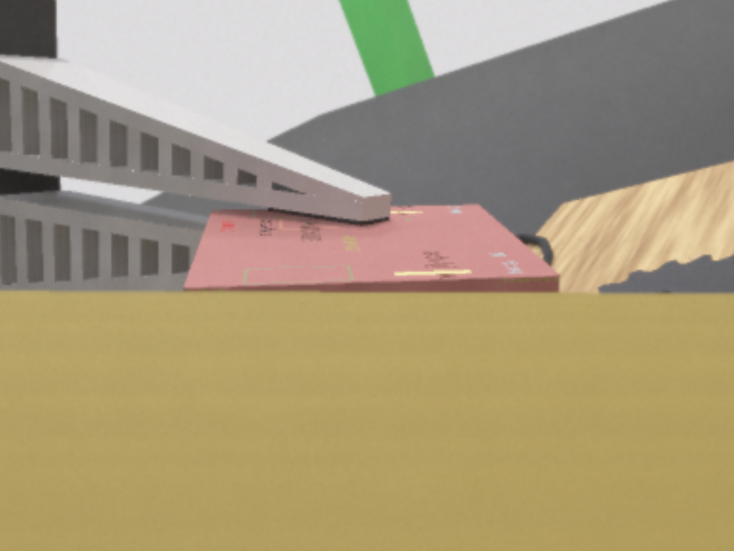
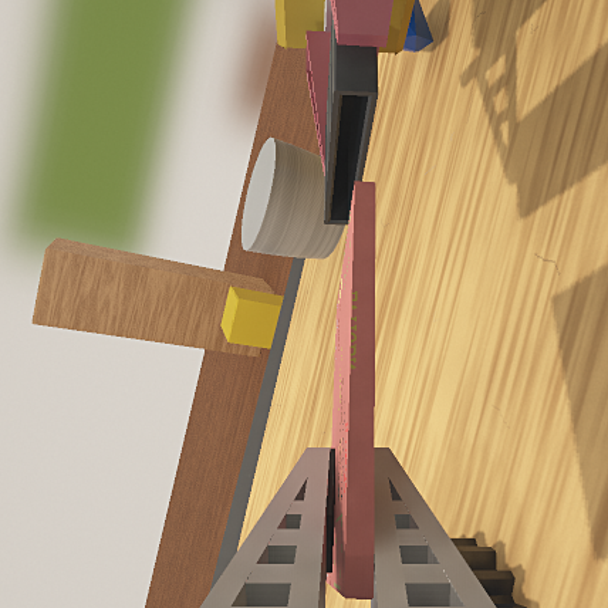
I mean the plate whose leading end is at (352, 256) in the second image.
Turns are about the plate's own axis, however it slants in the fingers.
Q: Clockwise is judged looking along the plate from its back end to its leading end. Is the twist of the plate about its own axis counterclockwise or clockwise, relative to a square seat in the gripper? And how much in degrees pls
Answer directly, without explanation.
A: Clockwise, 4°
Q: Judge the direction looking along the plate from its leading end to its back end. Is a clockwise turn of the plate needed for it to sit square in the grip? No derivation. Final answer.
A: Yes
